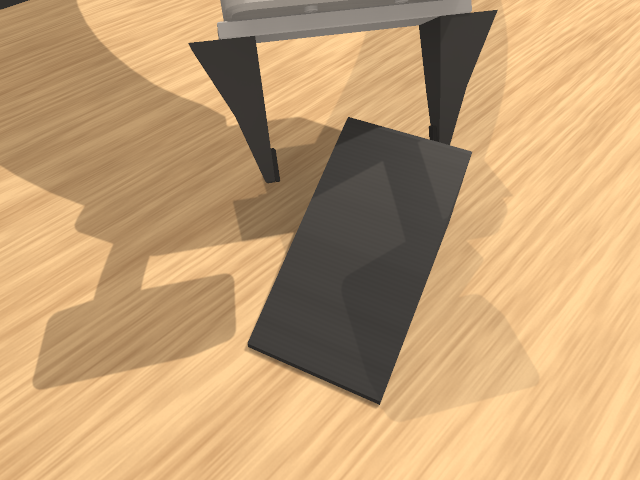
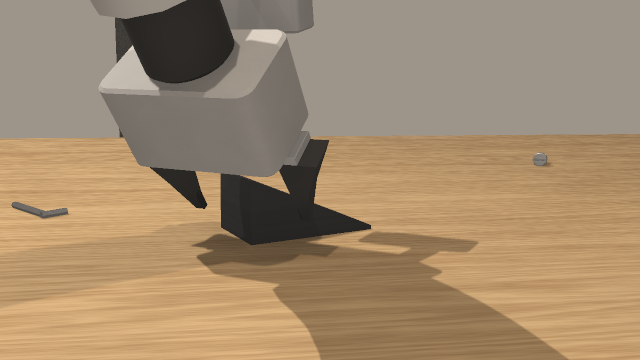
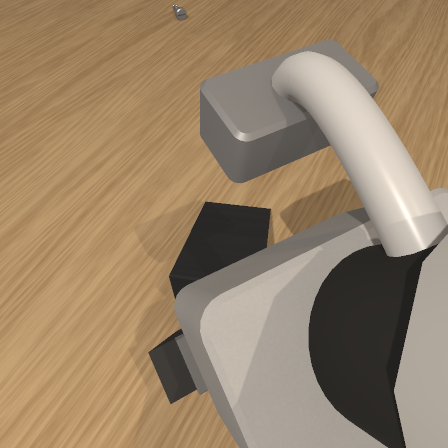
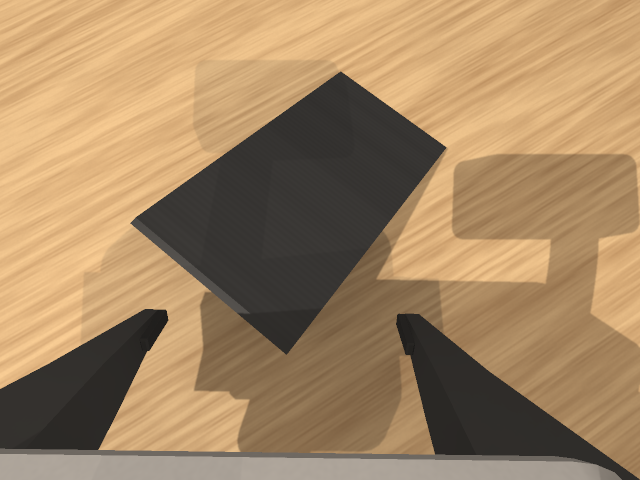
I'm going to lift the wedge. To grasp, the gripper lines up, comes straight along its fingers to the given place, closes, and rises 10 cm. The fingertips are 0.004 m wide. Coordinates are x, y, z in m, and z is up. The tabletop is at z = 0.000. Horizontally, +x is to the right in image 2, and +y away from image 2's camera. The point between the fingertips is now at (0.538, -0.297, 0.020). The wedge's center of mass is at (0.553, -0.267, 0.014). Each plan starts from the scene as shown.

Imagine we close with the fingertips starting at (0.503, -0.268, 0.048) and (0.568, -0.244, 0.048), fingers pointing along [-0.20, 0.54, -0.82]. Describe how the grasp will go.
The fingers miss it, and close on air.

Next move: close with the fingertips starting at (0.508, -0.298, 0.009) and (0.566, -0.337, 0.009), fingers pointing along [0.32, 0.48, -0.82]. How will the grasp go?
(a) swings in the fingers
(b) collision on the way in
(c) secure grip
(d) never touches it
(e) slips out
d
